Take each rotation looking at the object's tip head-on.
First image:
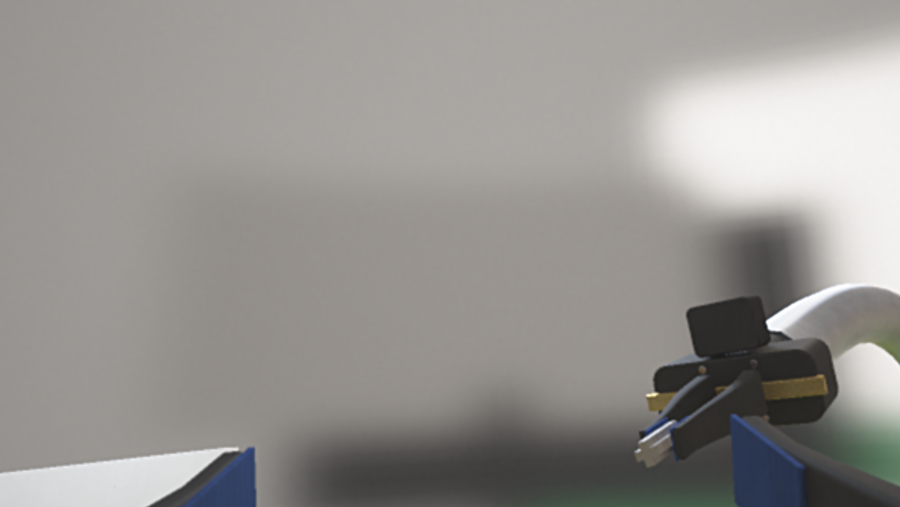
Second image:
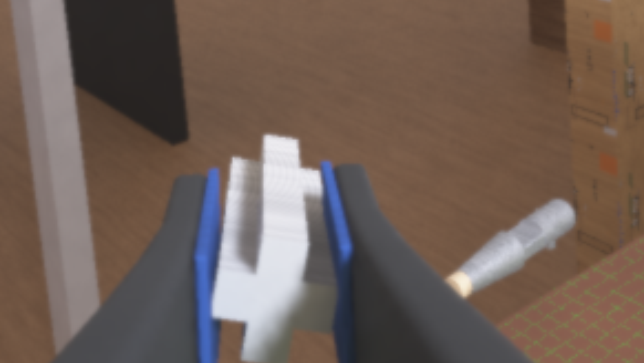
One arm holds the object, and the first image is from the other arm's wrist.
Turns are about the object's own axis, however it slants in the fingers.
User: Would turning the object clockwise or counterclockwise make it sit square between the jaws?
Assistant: Clockwise

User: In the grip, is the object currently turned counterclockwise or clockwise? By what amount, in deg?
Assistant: Counterclockwise, 12°
